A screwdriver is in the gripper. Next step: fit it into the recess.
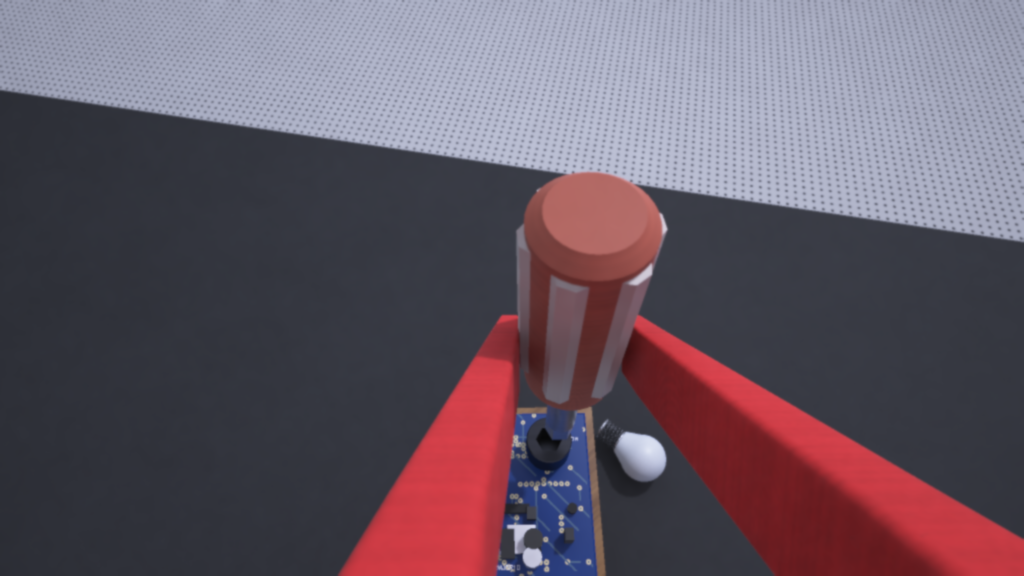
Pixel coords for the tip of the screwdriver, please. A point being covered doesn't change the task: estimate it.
(558, 428)
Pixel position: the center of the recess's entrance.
(549, 439)
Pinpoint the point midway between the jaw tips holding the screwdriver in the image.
(570, 344)
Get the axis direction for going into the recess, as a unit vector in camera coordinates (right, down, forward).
[0.01, 0.53, 0.85]
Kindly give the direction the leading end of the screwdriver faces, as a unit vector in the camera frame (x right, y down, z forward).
[0.02, 0.53, 0.85]
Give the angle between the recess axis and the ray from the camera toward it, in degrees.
17.2°
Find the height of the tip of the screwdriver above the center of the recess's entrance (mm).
16.9 mm
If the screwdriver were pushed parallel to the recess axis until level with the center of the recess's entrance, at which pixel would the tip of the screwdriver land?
(555, 443)
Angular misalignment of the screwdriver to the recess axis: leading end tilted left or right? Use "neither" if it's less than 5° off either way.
neither
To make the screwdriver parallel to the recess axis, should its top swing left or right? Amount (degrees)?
Right, 0.5°
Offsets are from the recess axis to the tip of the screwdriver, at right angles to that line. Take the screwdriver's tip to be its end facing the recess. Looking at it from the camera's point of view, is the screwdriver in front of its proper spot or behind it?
front
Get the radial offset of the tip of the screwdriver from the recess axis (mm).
2.8 mm
